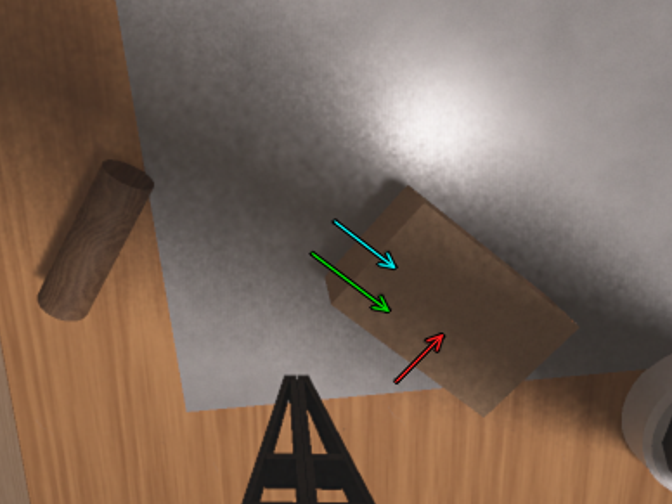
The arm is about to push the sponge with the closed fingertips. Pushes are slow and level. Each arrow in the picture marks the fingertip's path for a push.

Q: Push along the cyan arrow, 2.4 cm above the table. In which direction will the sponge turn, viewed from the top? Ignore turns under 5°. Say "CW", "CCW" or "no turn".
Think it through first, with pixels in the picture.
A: The push goes from [334, 221] to [394, 267].
In the picture, it goes mostly right.
The center of mass is at [445, 300]. Projected to the push's height, it's at [451, 309].
The push's line passes through the center of mass.
Pushing right, through the center of mass, slides it with almost no turn.
Answer: no turn
